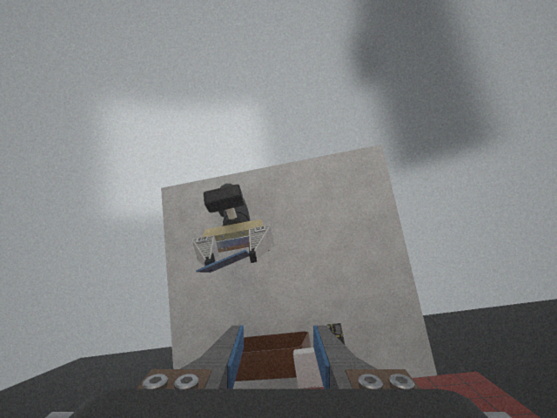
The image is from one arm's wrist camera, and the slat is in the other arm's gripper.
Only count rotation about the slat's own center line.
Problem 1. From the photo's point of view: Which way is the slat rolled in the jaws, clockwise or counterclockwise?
Counterclockwise
